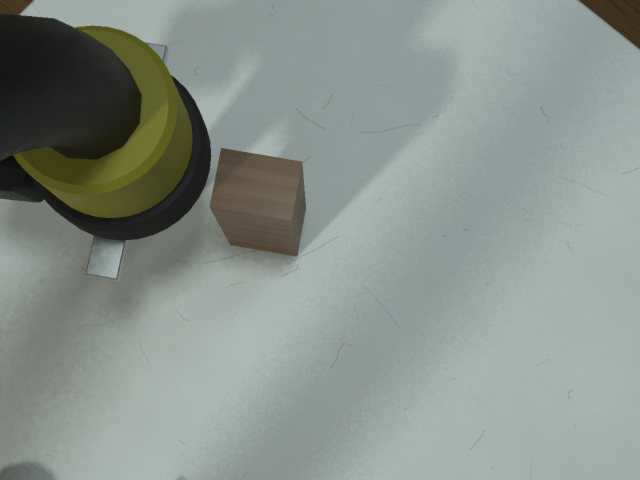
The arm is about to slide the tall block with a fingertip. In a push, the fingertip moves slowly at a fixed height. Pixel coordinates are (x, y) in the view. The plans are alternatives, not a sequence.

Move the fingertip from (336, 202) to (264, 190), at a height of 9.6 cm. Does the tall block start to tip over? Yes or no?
Yes

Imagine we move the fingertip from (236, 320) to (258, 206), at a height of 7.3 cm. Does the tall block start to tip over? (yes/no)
yes
